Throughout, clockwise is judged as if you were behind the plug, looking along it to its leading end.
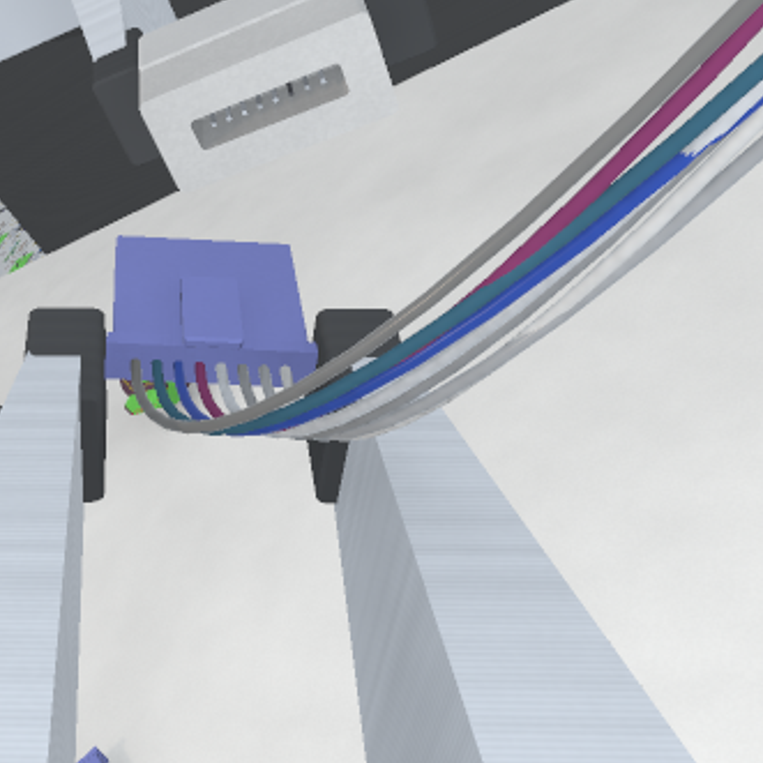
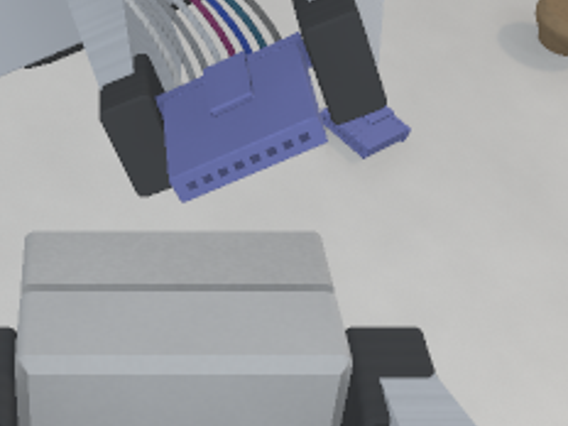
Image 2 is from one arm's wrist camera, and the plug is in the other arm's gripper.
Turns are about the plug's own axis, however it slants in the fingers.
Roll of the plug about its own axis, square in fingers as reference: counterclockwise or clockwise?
clockwise
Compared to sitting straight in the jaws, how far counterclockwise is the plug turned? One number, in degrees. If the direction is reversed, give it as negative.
-3
